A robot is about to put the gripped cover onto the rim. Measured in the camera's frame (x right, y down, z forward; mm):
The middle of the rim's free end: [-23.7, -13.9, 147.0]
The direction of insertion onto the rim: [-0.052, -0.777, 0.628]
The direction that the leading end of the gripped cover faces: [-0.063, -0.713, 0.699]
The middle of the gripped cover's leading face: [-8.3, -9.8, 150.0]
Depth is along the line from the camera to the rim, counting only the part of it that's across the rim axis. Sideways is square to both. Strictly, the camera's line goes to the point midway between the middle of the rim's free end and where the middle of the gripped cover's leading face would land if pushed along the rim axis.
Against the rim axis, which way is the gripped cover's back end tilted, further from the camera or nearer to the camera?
Nearer

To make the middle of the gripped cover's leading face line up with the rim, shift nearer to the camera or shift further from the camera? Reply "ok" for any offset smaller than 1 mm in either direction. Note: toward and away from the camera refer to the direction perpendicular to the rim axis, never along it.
Nearer

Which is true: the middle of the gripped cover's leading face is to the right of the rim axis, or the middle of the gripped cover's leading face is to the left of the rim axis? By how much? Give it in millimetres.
Right, 15.7 mm
